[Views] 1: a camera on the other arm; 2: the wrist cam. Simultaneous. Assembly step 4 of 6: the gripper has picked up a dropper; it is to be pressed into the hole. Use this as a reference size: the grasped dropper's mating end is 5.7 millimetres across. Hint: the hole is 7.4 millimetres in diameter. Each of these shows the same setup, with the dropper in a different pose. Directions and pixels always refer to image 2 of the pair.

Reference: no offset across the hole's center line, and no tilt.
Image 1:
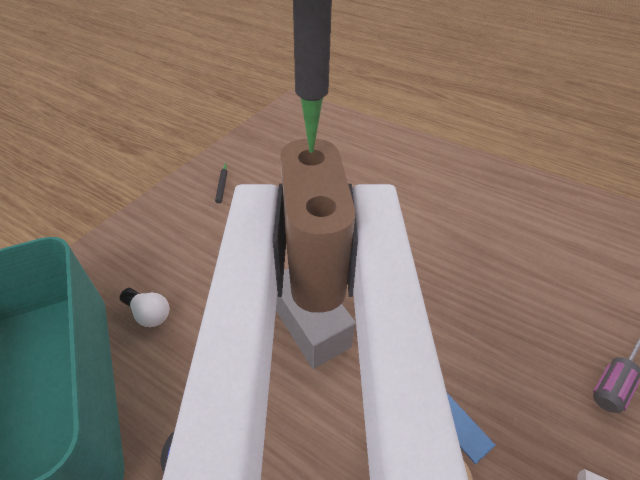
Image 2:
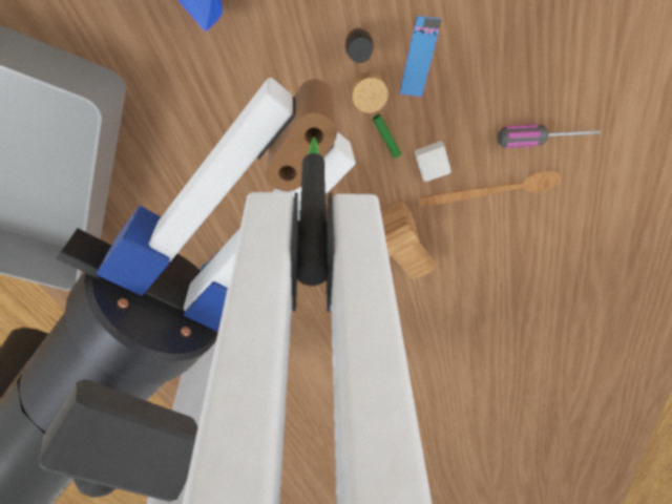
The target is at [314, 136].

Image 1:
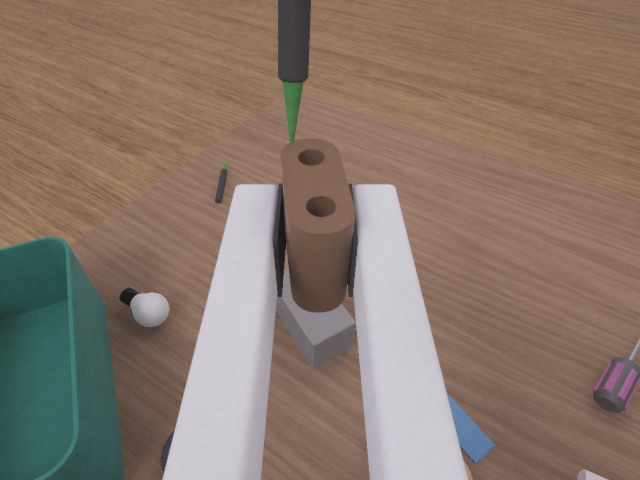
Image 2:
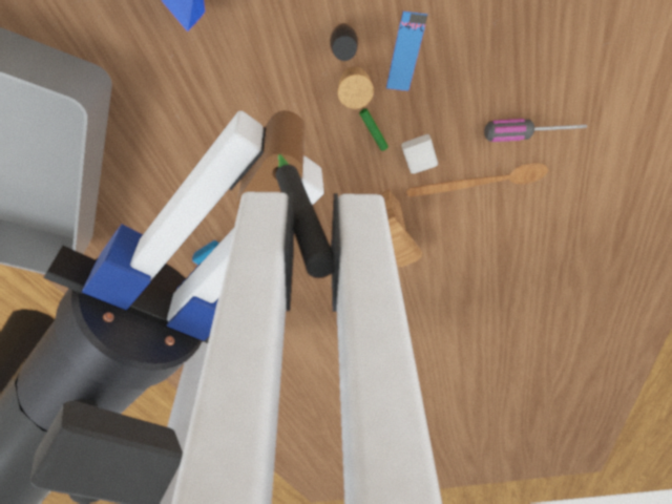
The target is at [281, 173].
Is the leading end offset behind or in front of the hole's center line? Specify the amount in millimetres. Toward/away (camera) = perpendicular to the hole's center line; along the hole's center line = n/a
8.6 mm in front

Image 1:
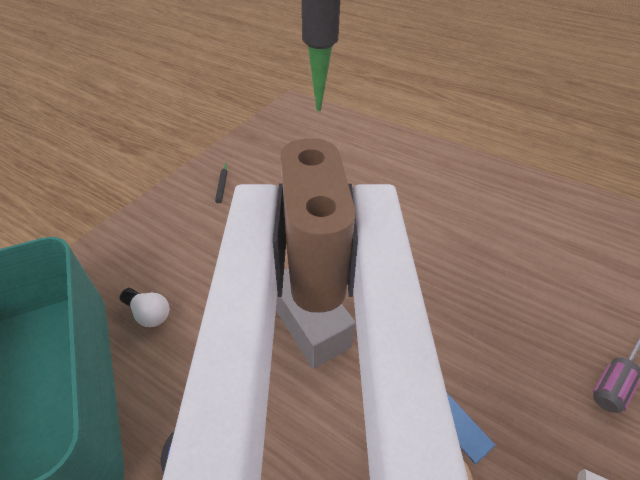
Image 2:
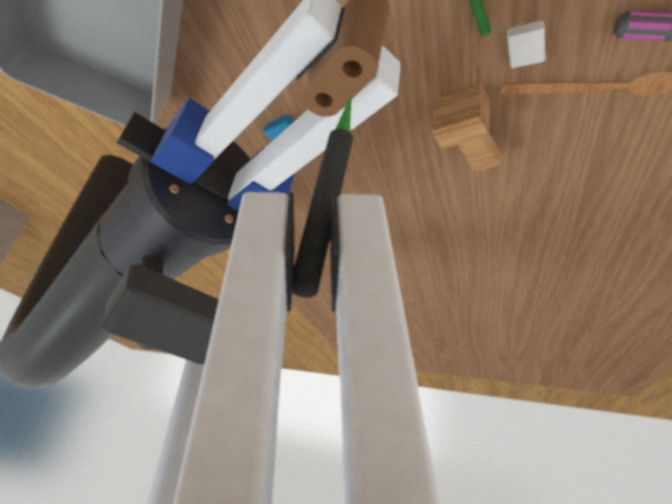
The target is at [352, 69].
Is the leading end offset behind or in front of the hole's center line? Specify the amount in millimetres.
0.3 mm behind

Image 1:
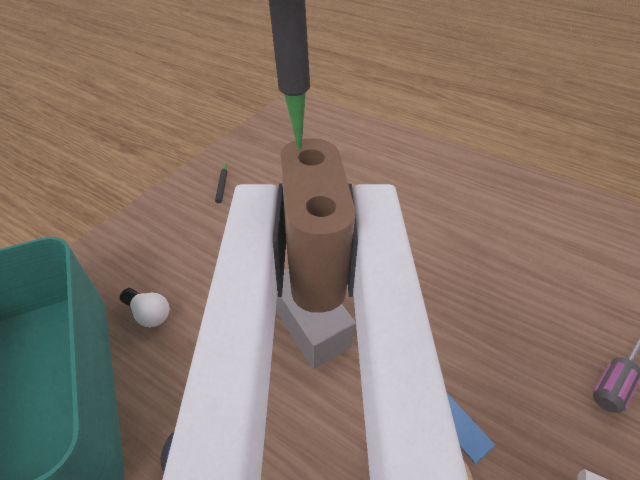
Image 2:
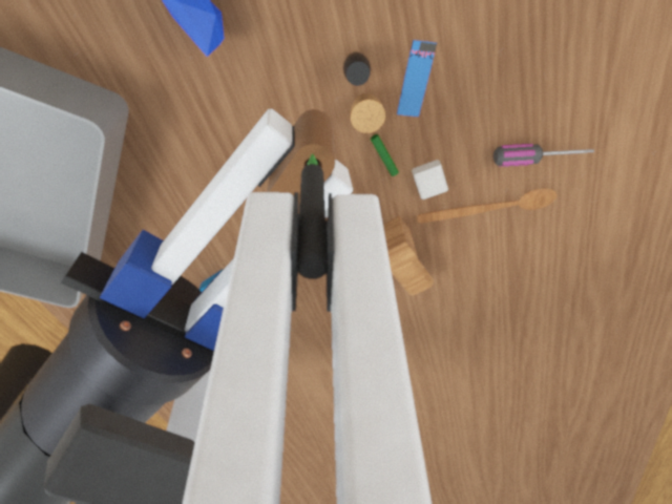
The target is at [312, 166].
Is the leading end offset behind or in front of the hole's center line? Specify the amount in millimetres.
4.9 mm in front
